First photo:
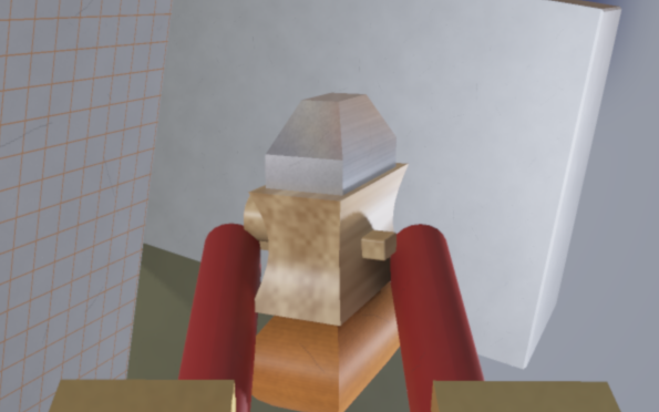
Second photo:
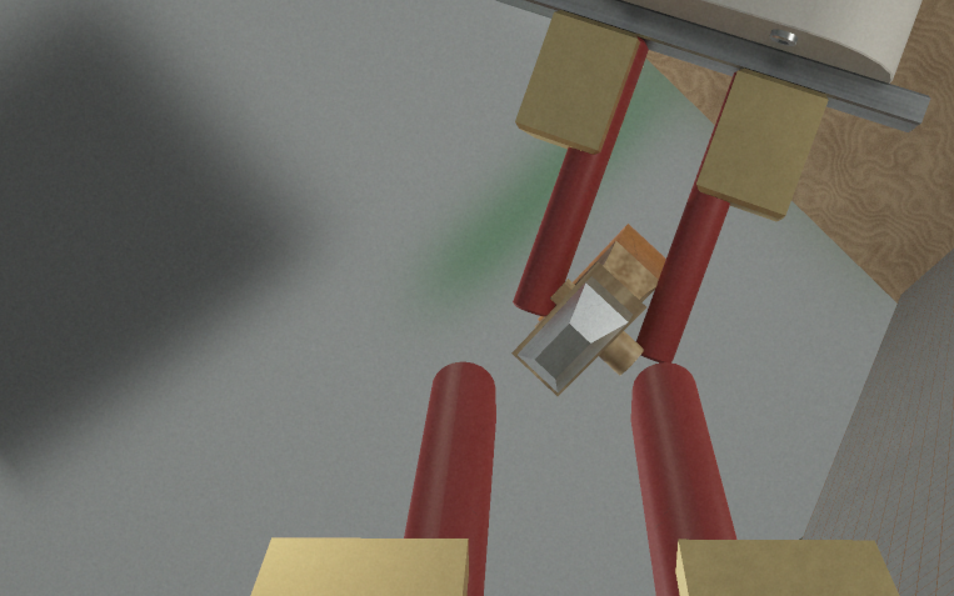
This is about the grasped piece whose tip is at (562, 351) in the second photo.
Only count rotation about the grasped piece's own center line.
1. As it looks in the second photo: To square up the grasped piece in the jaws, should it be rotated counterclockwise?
Yes

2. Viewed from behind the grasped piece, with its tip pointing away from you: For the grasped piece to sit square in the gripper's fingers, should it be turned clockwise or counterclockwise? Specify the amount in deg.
24.3° clockwise

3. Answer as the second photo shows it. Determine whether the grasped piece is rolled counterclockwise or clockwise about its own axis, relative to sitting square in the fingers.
Clockwise
